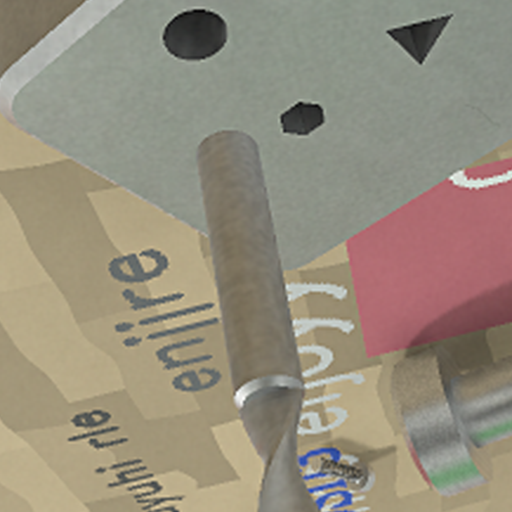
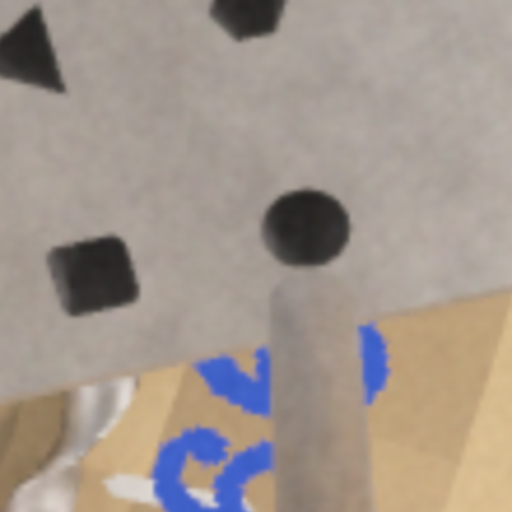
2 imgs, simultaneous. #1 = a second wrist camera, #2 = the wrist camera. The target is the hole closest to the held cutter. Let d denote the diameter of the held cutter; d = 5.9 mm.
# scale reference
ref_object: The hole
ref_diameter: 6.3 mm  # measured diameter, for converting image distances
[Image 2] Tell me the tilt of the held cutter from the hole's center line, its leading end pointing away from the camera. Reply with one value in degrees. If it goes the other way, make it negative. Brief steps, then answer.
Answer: Leading end at [311, 302]
20 mm back along its center line: [324, 496]
If it were straight, that would be at [326, 470]
The difference has a component of 26.3 px away from the camera
At about 14.37 px/mm, that's 26.3 / 14.37 = 1.8 mm
Its tail end leans asin(1.8 / 20) = 5° that way, so its leading end points toward the camera
=> -5
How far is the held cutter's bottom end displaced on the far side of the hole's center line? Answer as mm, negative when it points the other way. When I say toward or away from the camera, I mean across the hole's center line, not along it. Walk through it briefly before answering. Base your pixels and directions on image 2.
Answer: Image 2: leading end at [311, 302], hole at [305, 229]
Image 1: leading end at [226, 149], hole at [195, 35]
Let g be the gap along the axis, d the offset away from image 2's camera, and s the offset to the right in image 2
s ≈ 0.0 mm
In image 2 it looks 4.8 mm out along the axis: 0.46 g + 0.89 d = 4.8
In image 1 it looks 10.1 mm out along the axis: 0.7 g - 0.65 d + 0.3 s = 10.1
Solving: g = 13.1 mm, d = -1.4 mm
=> -1.4
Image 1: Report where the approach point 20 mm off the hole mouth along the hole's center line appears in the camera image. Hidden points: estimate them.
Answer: [230, 201]
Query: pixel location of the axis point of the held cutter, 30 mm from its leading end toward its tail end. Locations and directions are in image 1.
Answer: [274, 422]
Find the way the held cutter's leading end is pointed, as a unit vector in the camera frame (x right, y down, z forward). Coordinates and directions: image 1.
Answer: [-0.17, -0.86, 0.48]
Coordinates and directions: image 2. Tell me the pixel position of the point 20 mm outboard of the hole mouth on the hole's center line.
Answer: [318, 374]
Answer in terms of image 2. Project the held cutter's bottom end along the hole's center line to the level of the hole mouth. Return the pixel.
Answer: [303, 211]
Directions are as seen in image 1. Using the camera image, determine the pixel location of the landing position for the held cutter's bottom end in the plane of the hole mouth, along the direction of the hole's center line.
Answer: [204, 44]
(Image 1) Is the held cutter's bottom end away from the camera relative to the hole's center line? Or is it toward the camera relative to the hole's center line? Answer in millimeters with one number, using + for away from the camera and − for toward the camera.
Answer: +1.2
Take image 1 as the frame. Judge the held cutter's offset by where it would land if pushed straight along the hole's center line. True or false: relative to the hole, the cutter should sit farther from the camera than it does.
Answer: False
